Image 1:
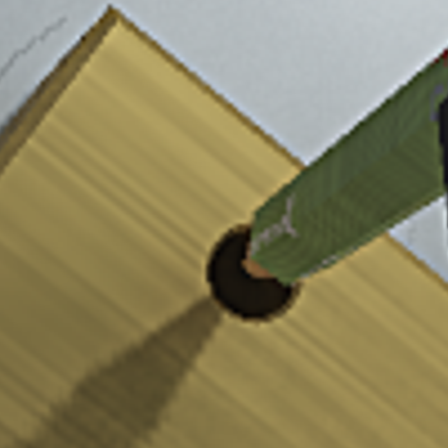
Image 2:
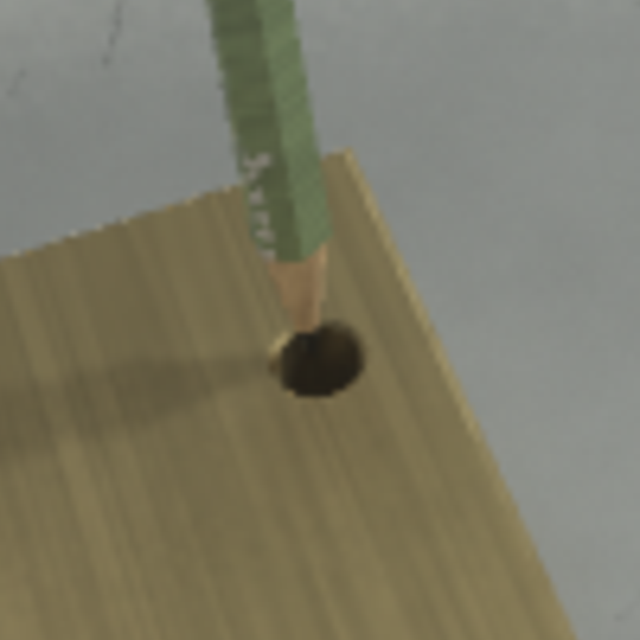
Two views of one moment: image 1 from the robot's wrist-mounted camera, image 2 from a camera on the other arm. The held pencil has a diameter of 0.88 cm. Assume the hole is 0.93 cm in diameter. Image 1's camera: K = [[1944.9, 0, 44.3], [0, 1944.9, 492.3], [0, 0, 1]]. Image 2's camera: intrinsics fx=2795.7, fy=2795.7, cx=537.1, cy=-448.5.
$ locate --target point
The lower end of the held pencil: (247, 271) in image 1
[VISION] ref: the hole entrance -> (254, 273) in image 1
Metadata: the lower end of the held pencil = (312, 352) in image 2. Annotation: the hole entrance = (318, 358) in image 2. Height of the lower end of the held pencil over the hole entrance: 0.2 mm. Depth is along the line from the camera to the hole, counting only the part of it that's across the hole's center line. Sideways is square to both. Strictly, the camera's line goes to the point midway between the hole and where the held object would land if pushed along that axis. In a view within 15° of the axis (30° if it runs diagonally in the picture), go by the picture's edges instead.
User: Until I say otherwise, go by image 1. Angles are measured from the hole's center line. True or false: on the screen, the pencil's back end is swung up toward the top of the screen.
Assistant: True
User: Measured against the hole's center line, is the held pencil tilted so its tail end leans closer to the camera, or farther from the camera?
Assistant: closer
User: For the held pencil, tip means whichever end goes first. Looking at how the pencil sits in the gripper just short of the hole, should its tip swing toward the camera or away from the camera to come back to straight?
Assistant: Its tip should swing 3° toward the camera.
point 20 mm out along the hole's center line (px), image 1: (323, 244)
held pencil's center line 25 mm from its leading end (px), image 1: (313, 223)
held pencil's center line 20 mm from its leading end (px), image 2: (287, 214)
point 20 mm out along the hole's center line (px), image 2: (302, 230)
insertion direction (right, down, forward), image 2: [0.04, 0.82, 0.58]
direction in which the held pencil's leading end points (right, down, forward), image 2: [0.09, 0.85, 0.51]
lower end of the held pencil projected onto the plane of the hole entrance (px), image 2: (312, 354)
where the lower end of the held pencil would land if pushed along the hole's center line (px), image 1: (247, 271)
